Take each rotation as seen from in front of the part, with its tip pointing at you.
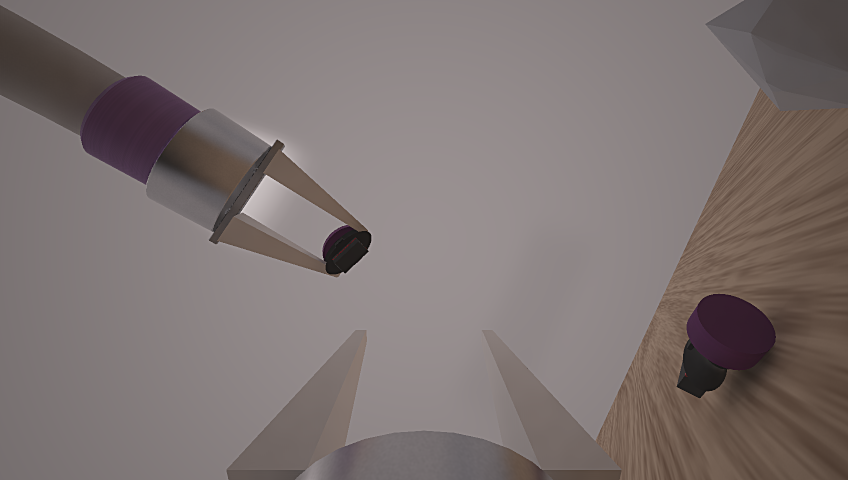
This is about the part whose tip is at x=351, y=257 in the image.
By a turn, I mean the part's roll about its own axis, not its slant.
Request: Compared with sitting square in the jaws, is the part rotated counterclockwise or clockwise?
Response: Clockwise

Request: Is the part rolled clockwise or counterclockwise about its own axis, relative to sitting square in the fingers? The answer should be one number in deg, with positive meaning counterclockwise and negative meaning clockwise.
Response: -14.0
